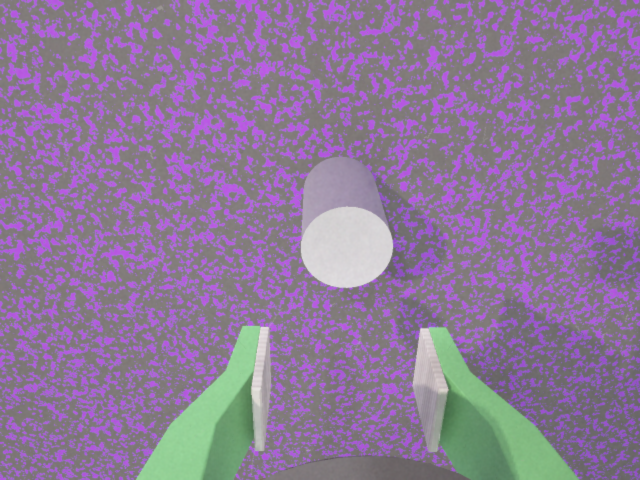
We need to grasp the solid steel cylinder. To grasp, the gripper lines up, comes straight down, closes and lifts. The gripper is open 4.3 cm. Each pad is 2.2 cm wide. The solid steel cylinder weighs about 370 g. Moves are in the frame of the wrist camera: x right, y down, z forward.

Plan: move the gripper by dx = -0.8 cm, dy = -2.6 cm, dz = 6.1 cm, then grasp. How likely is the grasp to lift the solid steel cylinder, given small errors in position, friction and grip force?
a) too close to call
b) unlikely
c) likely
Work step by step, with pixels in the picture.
Open fingertips: (265, 259) and (369, 260)
Their height above the table: 3.4 cm
Way in: a finger hits the solid steel cylinder at (381, 264).
Answer: b
